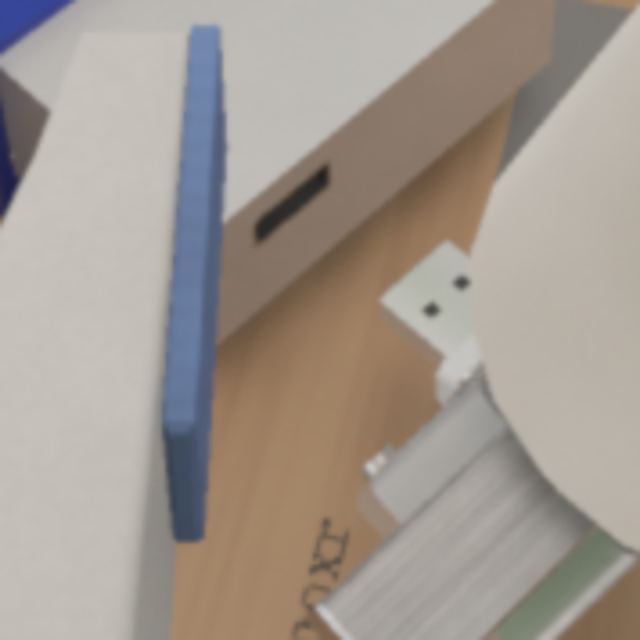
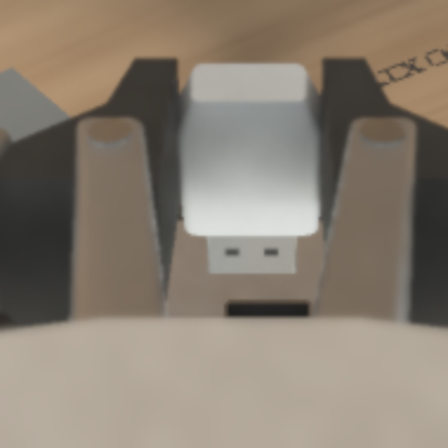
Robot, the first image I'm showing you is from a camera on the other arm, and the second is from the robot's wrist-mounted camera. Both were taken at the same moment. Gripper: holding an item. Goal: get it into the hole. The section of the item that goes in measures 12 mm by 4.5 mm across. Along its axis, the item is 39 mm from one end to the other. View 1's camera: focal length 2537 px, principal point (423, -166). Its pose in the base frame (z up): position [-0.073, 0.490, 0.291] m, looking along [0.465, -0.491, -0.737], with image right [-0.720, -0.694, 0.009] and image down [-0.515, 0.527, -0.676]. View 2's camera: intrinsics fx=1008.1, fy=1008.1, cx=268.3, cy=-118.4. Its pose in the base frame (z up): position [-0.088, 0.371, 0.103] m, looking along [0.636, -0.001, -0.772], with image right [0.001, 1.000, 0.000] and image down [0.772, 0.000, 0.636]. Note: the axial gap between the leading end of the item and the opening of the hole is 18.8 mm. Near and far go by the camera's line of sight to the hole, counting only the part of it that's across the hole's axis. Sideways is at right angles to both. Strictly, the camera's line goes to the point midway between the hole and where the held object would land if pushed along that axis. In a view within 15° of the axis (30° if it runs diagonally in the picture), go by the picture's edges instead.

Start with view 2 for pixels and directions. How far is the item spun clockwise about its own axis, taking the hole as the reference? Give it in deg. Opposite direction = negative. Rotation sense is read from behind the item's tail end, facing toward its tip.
0
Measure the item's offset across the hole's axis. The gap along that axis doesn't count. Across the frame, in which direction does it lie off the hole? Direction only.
left
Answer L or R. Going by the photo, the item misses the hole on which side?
L
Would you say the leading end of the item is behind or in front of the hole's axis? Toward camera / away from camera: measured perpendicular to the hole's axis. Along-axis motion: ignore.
in front
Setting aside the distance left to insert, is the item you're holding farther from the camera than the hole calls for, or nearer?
Nearer
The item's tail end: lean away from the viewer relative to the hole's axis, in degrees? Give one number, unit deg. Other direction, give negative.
0
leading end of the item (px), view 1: (412, 278)
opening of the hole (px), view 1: (292, 203)
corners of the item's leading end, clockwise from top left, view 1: (377, 298), (446, 238), (446, 258), (377, 318)
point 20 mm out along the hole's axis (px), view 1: (407, 300)
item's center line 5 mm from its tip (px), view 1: (442, 303)
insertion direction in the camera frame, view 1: [-0.72, -0.52, 0.46]
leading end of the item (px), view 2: (252, 259)
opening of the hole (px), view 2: (268, 318)
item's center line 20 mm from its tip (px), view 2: (250, 176)
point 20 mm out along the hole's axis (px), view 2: (268, 248)
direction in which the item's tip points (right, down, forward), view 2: [0.00, 0.77, 0.64]
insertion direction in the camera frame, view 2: [0.00, 0.77, 0.64]
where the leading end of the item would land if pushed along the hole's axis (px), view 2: (253, 325)
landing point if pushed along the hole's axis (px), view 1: (304, 188)
